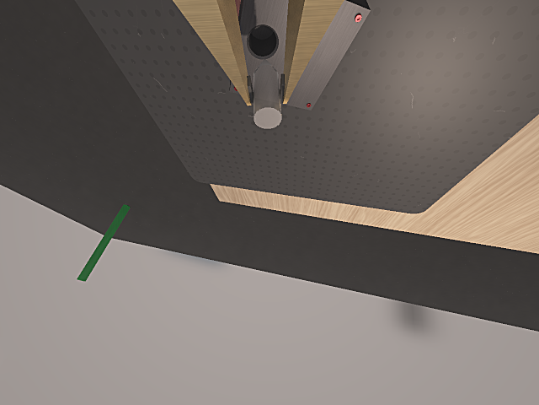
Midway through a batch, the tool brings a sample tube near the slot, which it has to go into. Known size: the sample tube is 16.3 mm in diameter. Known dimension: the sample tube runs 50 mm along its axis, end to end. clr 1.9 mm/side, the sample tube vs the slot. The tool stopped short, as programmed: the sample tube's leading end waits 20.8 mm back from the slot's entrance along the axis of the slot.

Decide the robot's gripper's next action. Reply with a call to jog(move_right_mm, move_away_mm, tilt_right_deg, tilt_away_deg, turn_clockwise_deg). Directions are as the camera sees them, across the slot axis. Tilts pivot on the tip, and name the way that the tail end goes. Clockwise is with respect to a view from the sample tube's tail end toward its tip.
jog(-1.0, -0.3, 0, 0, 0)
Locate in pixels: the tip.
(265, 62)
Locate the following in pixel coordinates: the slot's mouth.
(262, 43)
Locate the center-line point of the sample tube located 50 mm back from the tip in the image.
(267, 118)
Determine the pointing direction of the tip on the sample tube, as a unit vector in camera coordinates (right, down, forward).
[-0.04, -0.91, 0.41]
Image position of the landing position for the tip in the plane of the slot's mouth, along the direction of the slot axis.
(264, 43)
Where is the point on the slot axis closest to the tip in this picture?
(263, 62)
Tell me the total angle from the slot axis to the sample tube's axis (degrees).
0 deg
